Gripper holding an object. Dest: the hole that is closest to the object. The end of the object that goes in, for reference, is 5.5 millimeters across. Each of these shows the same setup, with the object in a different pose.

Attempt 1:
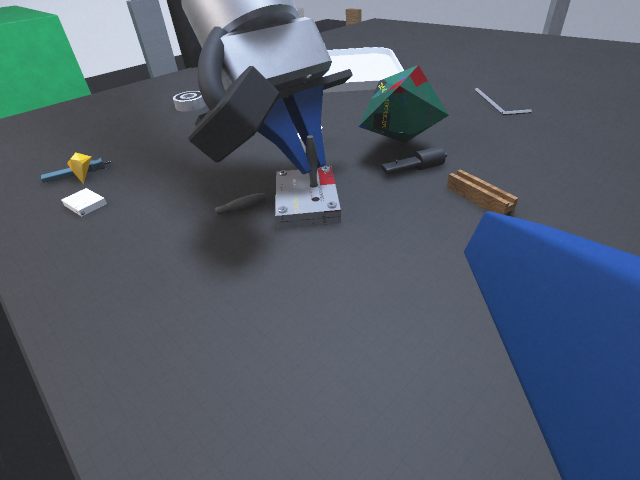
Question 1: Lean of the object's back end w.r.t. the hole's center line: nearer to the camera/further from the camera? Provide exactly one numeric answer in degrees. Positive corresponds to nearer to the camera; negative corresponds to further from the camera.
0

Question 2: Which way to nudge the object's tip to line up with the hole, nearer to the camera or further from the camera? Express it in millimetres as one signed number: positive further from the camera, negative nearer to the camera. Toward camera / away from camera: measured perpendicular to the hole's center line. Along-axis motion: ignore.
0.0

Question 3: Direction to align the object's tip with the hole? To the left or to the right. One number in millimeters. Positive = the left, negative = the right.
0.0

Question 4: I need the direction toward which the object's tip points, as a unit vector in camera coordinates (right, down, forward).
[0.06, 0.78, 0.62]

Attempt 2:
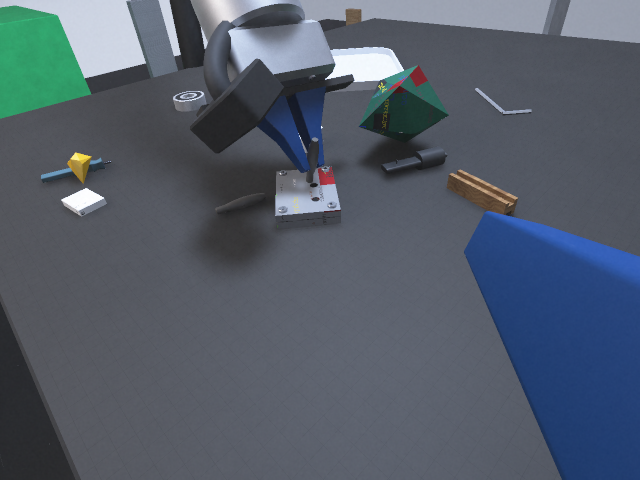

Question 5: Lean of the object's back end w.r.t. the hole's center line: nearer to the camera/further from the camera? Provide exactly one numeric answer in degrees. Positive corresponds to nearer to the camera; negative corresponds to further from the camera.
14

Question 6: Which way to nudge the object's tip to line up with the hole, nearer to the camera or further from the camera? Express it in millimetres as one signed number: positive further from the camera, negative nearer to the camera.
-4.4

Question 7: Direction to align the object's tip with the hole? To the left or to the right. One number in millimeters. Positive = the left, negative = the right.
-3.3

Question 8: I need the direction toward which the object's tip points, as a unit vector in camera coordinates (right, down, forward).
[-0.13, 0.61, 0.78]

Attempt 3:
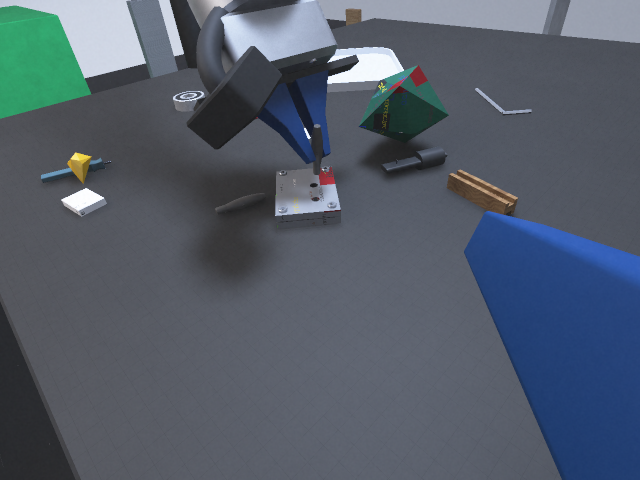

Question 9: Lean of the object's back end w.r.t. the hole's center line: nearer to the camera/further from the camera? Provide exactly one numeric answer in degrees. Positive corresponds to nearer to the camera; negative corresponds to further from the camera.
10

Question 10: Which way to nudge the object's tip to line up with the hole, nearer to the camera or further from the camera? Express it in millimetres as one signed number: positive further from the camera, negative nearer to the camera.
4.2

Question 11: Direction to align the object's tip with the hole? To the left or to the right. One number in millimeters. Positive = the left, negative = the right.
2.9

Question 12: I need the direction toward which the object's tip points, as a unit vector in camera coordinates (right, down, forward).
[-0.01, 0.67, 0.74]

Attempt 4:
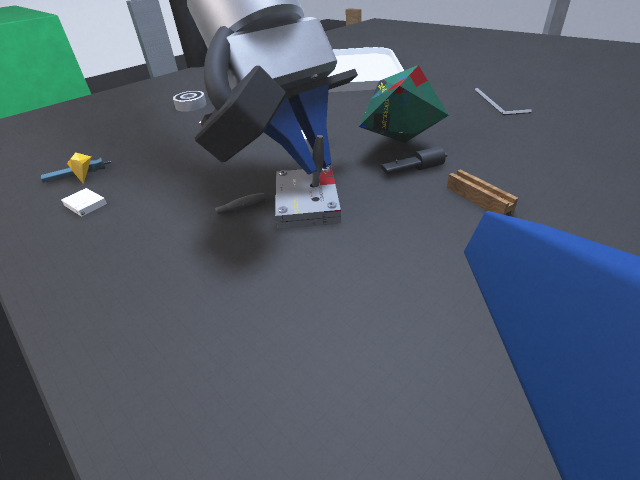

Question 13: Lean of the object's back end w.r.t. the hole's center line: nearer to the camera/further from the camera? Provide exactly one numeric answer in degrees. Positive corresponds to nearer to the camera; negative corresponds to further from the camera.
-1

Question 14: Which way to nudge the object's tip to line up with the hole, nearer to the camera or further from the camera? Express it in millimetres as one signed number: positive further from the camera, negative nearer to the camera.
1.4

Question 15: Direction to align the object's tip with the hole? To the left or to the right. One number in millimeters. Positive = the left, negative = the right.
1.2

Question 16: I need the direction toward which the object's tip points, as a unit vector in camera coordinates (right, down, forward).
[-0.09, 0.80, 0.60]

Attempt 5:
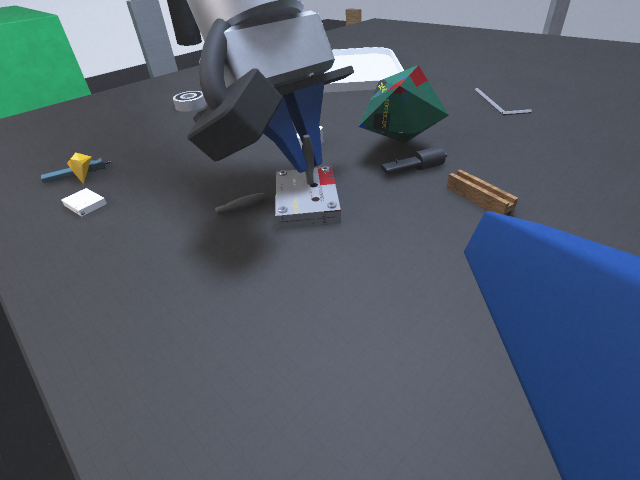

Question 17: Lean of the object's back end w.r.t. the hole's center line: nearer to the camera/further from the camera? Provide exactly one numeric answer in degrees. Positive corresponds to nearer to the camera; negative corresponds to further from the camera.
3

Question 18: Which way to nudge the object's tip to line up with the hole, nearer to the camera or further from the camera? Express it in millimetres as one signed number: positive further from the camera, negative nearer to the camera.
-3.1

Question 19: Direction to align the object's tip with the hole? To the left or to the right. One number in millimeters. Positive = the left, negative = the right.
-2.6

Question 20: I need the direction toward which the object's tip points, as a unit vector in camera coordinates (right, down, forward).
[0.05, 0.75, 0.66]

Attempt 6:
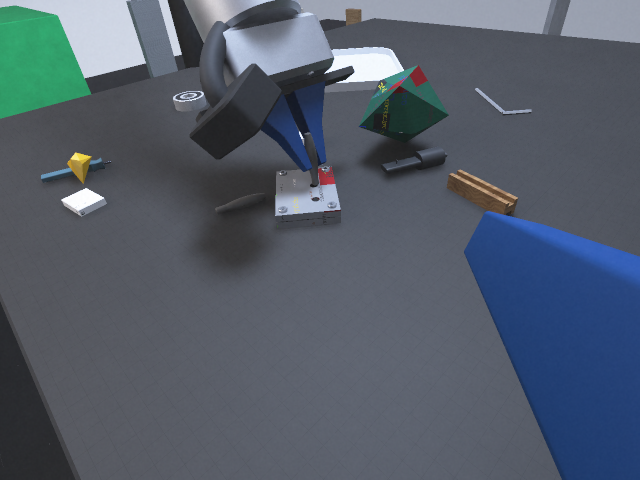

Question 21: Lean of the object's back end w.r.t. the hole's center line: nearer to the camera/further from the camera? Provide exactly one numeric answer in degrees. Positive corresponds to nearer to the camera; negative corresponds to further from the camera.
-6

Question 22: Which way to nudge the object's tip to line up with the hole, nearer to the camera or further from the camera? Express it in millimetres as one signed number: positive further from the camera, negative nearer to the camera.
0.9

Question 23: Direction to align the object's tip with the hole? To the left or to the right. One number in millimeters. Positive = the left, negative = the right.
1.5

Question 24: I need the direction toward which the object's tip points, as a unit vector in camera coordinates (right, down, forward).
[0.14, 0.83, 0.54]

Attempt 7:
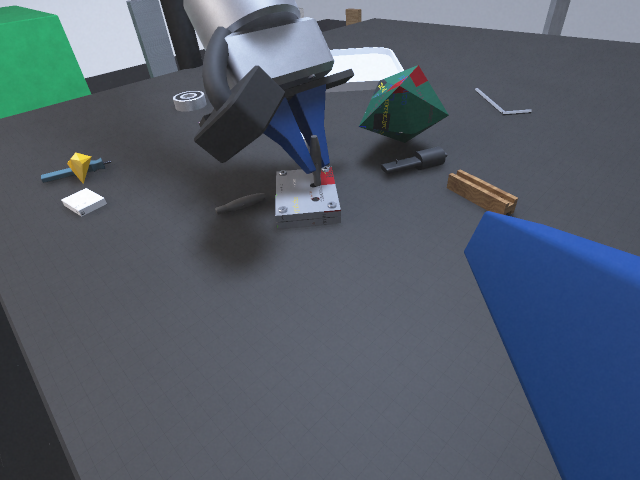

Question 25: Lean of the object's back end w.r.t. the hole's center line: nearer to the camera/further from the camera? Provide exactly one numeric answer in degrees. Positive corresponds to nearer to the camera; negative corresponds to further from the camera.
0

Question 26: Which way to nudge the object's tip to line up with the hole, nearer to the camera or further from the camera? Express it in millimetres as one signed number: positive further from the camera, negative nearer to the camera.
0.0

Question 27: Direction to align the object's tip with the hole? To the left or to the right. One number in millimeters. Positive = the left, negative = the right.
2.9

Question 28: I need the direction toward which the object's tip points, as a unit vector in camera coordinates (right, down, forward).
[0.06, 0.78, 0.63]

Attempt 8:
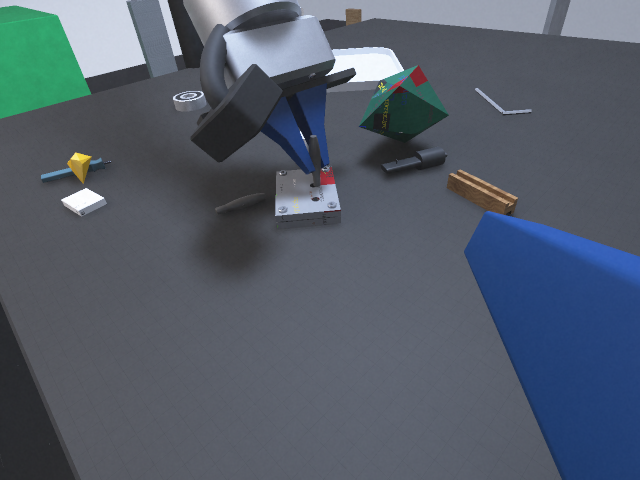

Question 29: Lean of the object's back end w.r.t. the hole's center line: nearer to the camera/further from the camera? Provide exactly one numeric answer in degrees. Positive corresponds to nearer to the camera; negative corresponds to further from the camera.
0

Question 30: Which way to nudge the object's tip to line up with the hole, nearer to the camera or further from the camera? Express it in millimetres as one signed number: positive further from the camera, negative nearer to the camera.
3.8

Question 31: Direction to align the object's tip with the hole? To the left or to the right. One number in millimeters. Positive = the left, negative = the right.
2.5

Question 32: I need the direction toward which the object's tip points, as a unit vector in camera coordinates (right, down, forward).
[0.06, 0.78, 0.62]
